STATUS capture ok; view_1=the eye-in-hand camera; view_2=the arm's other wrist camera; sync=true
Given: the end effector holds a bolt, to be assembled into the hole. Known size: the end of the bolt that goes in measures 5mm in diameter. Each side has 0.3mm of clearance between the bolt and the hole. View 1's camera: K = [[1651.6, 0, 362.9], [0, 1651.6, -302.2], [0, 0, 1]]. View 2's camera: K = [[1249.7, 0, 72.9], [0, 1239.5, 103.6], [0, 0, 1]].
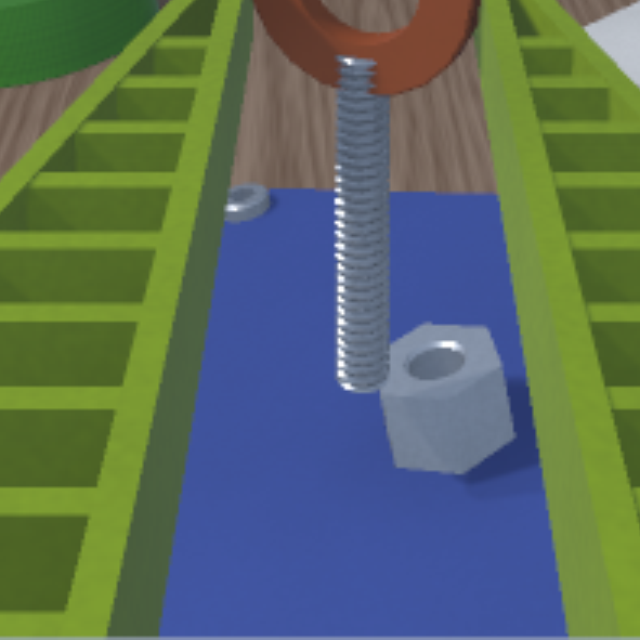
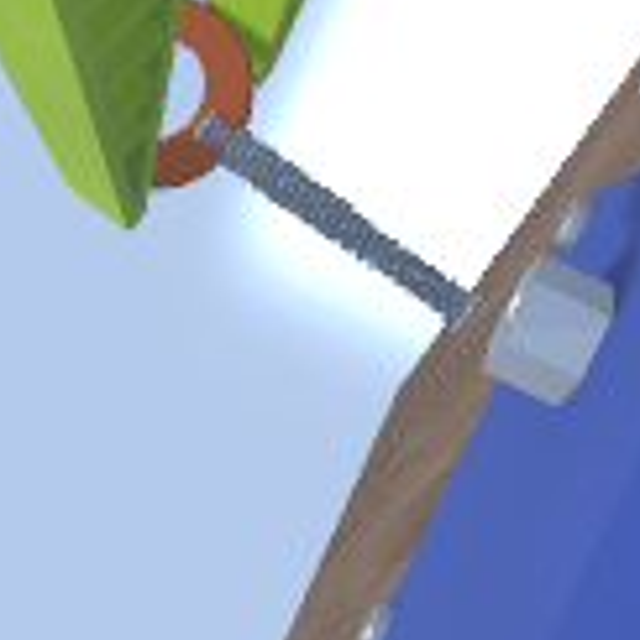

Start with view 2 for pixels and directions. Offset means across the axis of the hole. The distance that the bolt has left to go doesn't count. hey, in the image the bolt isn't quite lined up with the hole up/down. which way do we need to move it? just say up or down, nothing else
up
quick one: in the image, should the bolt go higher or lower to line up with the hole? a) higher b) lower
a
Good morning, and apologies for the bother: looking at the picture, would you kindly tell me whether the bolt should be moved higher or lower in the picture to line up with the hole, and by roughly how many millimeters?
Higher, by 2 mm
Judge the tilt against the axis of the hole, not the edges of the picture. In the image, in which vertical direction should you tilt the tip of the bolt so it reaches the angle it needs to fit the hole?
Up
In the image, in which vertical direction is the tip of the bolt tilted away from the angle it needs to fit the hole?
Down
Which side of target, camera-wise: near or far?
Near.
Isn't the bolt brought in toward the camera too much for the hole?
Yes
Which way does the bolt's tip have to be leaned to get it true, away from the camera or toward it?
Away
